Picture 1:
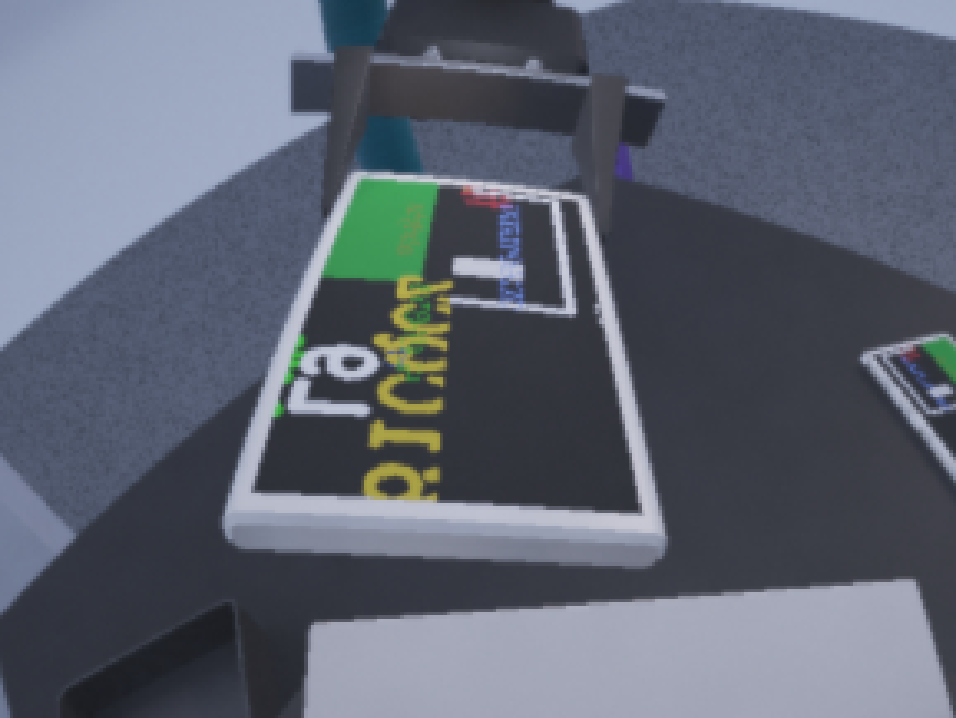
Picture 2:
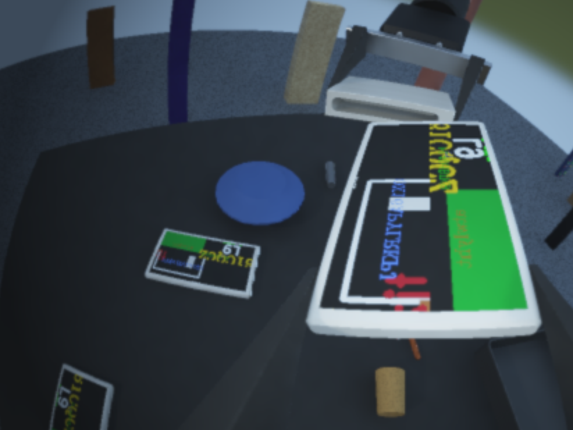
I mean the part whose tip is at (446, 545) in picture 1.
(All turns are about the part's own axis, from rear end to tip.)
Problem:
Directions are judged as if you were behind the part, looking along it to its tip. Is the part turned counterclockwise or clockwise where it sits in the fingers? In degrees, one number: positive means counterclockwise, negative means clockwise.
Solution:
0
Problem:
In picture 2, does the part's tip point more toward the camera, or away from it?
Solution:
Away
